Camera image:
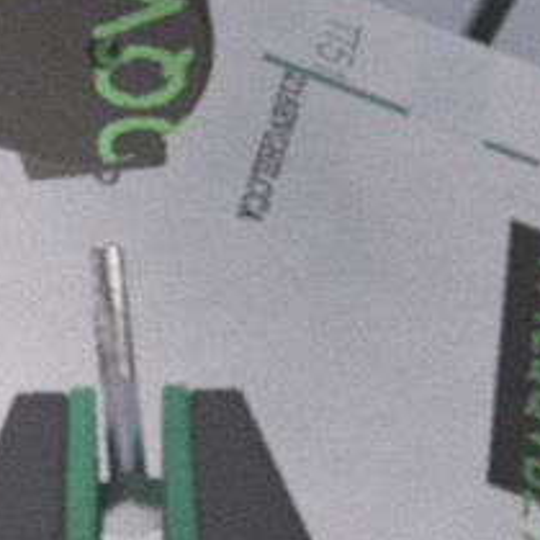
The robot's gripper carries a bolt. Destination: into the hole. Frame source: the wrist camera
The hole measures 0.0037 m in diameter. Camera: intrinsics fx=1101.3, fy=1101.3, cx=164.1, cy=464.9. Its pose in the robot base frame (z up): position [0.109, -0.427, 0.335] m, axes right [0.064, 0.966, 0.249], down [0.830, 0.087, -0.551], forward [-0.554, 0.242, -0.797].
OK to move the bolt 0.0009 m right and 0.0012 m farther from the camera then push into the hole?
Not yet. That move goes the wrong way. Swing the bolt's rear end 2° left, pivoting on its tip. Move the bolt 0.0009 m right and 0.0012 m closer to the camera. Then guide it straight in.
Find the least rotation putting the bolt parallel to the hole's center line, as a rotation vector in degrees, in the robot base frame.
[0, -1, -2]
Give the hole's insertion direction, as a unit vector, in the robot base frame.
[-1.00, 0.00, -0.01]
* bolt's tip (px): (105, 254)
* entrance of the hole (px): (103, 53)
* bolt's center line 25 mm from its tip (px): (131, 512)
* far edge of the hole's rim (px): (104, 70)
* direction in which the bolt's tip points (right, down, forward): [-0.10, -0.84, 0.54]
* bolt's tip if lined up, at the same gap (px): (115, 242)
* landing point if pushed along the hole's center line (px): (95, 65)
